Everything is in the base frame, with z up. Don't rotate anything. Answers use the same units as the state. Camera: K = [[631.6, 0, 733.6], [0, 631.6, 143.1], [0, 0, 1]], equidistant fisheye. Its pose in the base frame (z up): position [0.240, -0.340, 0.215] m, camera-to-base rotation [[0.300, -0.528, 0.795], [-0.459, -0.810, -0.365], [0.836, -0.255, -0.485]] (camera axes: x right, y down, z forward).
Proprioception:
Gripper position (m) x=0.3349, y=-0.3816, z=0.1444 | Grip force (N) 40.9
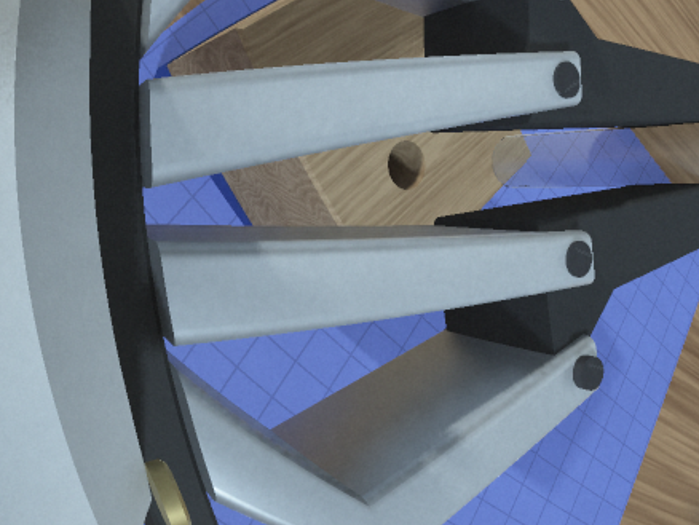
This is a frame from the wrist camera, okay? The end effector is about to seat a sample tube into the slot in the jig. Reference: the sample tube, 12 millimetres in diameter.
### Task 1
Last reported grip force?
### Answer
40.9 N

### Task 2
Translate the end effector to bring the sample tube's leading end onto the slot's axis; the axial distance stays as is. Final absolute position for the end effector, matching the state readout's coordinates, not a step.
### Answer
x=0.3355, y=-0.3816, z=0.1444

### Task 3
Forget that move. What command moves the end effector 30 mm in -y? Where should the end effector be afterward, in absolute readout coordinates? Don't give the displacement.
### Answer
x=0.3349, y=-0.4116, z=0.1444
